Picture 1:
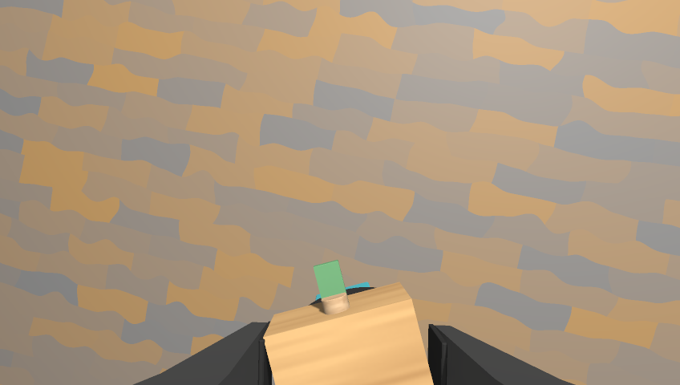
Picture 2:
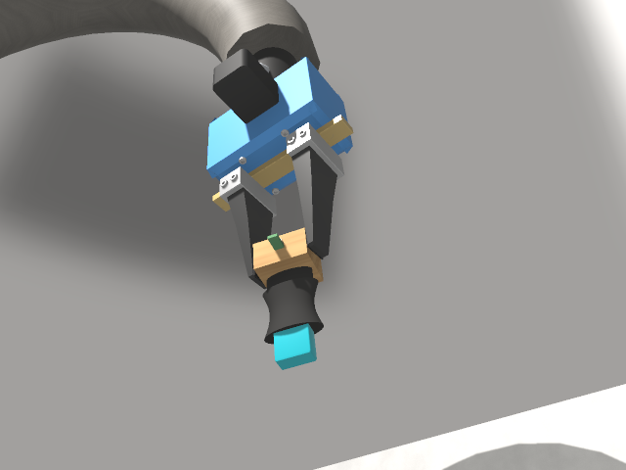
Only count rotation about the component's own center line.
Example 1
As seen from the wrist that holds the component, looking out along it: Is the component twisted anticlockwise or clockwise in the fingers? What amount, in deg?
anticlockwise, 16°
